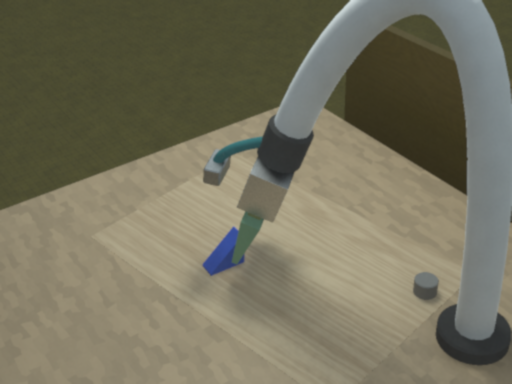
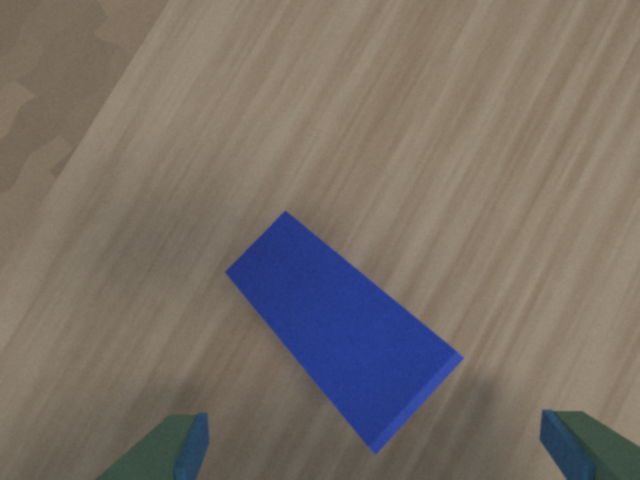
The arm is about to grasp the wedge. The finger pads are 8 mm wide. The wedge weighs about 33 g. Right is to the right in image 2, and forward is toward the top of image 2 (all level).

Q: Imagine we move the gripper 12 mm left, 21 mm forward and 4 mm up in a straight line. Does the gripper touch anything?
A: No
